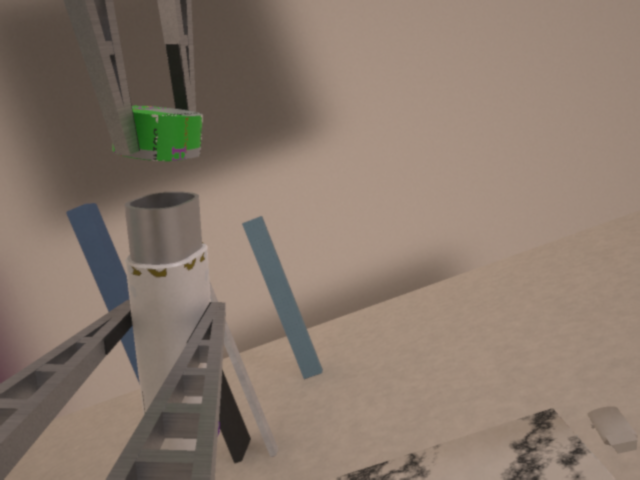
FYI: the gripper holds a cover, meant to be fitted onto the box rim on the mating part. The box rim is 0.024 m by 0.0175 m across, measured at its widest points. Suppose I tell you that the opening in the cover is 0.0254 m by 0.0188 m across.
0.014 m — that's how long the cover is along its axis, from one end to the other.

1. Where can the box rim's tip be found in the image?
[163, 199]
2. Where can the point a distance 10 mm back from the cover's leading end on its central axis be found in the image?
[159, 122]
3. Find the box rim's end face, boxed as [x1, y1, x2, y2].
[124, 191, 198, 209]
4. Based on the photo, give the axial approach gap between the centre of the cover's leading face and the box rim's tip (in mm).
11.4
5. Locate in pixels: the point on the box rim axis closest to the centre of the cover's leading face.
[159, 161]
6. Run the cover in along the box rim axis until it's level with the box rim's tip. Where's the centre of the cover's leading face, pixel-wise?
[161, 187]
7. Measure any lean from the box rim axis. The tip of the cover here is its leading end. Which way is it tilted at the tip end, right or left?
left
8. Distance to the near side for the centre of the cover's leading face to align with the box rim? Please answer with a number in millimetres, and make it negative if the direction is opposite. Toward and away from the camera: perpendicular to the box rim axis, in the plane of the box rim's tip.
18.6
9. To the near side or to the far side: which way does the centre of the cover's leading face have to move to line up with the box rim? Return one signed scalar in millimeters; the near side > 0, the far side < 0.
18.6
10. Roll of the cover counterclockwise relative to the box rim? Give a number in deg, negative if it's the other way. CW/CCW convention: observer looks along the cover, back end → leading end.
0.0
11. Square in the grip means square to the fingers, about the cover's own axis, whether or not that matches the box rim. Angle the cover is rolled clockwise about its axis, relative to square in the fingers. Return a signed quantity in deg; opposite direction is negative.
0.9
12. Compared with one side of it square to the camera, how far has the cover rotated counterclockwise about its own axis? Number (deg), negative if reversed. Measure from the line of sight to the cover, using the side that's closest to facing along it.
-31.1
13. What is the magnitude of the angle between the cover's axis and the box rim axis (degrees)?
6.7
